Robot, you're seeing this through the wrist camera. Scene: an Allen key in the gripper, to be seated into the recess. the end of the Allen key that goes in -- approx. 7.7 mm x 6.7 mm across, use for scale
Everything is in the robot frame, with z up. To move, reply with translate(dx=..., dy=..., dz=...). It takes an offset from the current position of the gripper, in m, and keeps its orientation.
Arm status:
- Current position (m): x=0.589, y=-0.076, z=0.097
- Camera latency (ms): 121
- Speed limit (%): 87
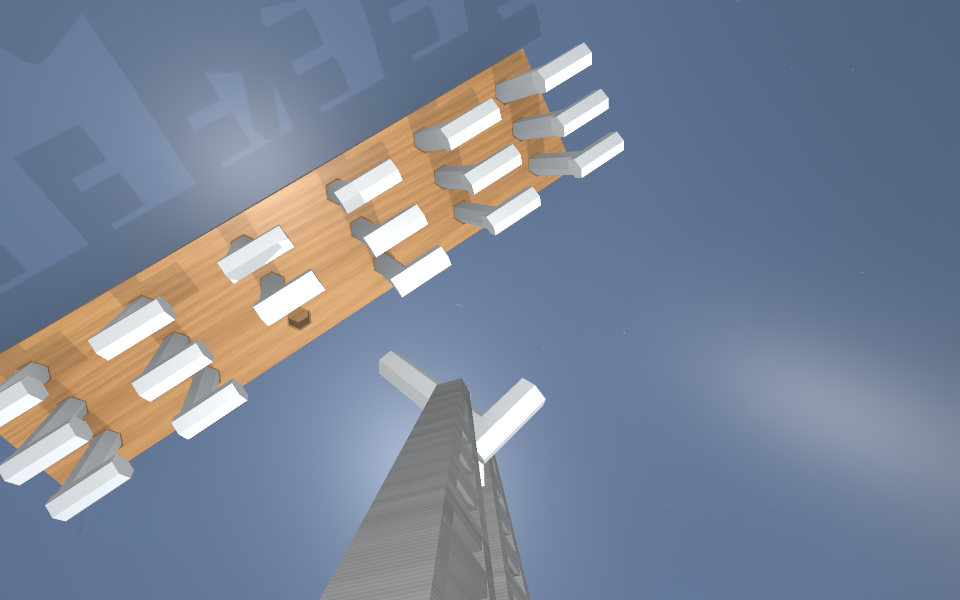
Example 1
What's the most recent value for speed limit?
87%
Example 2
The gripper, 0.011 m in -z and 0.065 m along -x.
translate(dx=-0.065, dy=0.000, dz=-0.011)
